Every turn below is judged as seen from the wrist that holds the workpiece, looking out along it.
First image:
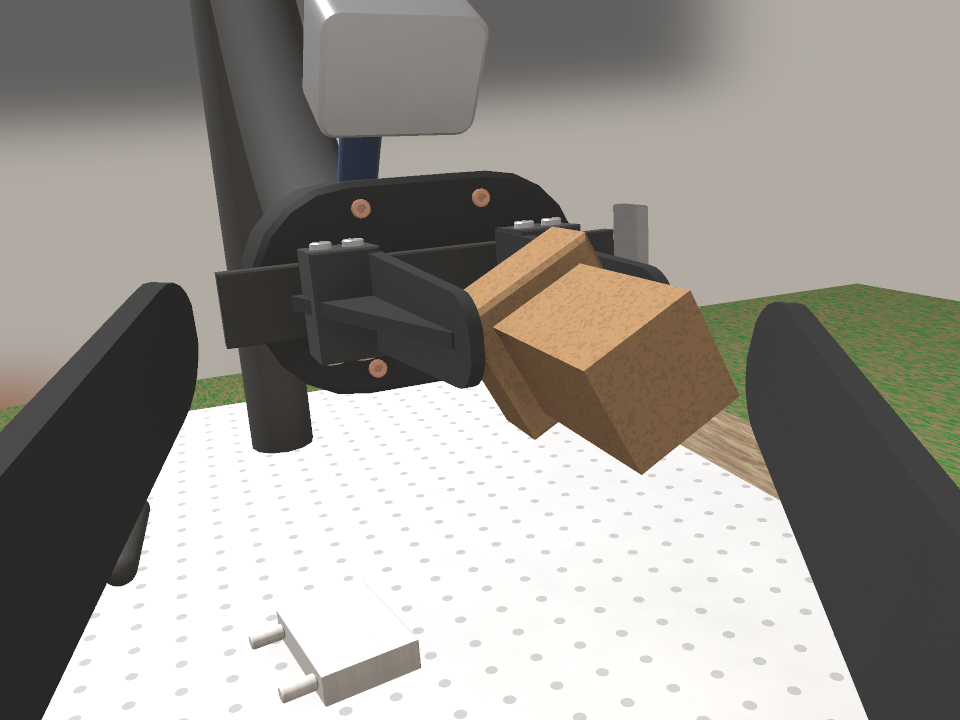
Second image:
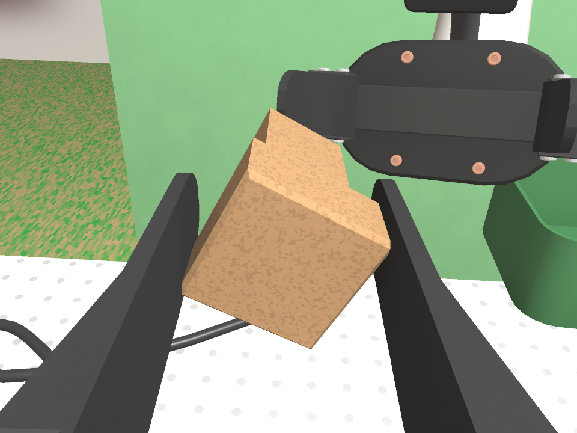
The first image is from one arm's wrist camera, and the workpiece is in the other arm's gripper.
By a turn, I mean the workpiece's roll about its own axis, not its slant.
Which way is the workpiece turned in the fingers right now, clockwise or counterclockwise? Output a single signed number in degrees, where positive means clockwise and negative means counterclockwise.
+28
